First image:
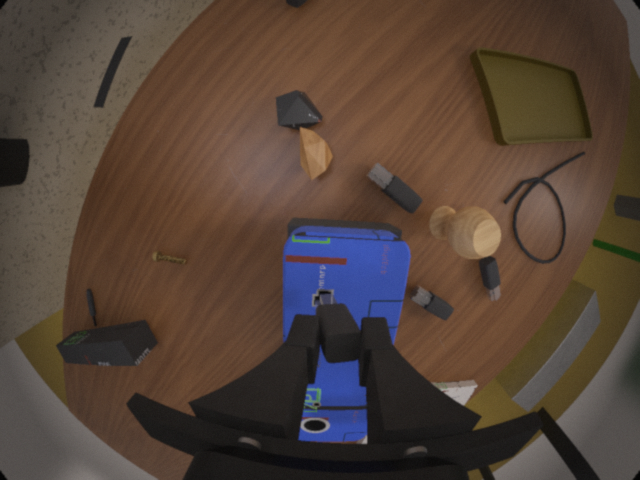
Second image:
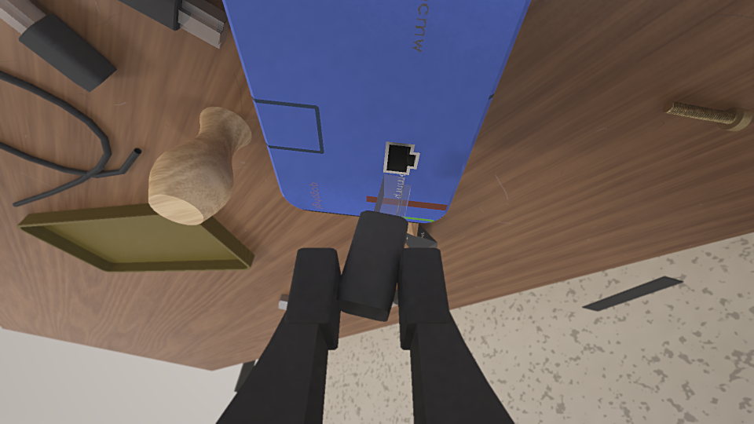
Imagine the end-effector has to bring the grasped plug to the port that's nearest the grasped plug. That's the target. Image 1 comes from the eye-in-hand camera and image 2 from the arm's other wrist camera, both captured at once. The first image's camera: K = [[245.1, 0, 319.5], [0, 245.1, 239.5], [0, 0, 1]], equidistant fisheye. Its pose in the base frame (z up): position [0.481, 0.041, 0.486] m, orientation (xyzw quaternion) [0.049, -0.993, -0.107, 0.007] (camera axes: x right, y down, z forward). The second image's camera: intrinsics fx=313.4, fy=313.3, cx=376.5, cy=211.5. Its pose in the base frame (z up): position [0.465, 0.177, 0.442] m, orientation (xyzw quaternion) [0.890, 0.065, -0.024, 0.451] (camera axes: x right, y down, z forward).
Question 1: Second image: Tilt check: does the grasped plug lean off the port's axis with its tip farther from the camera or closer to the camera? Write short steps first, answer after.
Tip at (394, 186)
30 mm back along its center line: (372, 269)
If it were straight, that would be at (386, 268)
The difference has a component of 3.4 px farther from the camera
At about 1.62 px/mm, that's 3.4 / 1.62 = 2.1 mm
Its rear end leans asin(2.1 / 30) = 4° that way, so its tip points closer to the camera
Answer: Closer
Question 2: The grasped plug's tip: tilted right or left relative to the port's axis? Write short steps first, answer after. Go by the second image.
Tip at (394, 186)
30 mm back along its center line: (372, 269)
If it were straight, that would be at (386, 268)
The difference has a component of 13.6 px left
At about 3.62 px/mm, that's 13.6 / 3.62 = 3.8 mm
Its rear end leans asin(3.8 / 30) = 7° that way, so its tip points right
Answer: Right
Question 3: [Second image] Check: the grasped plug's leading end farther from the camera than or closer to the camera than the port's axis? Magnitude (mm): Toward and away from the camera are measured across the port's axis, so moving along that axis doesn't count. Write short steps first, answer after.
The second image: tip at (394, 186), port at (398, 159)
The first image: tip at (326, 304), port at (324, 300)
Let g be the gap along the axis, d the offset away from the second image's camera, and s the offset to the right in the second image
s ≈ -0.6 mm
In the second image it looks 8.9 mm out along the axis: 0.69 g + 0.72 d = 8.9
In the first image it looks 1.9 mm out along the axis: 0.45 g - 0.89 d - 0.06 s = 1.9
Solving: g = 9.9 mm, d = 2.9 mm
Answer: 2.9 mm farther
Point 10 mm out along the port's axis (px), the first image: (324, 309)
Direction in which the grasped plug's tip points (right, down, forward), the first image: [-0.13, -0.14, 0.98]
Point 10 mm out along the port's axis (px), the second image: (396, 180)
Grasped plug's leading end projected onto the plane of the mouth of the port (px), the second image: (396, 165)
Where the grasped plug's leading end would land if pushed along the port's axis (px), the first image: (325, 296)
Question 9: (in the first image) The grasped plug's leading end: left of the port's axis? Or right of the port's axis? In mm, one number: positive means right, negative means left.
0.8
